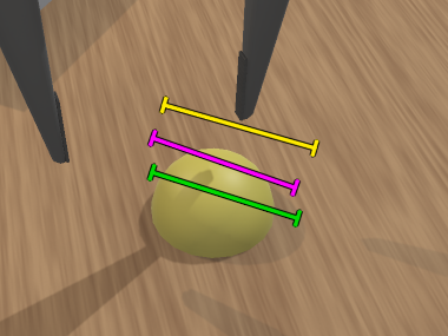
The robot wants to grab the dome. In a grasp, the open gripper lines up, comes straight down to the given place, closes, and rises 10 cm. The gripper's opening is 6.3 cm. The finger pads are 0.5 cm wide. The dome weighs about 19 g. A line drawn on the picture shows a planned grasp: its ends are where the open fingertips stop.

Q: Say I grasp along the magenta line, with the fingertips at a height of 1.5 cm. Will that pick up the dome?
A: No
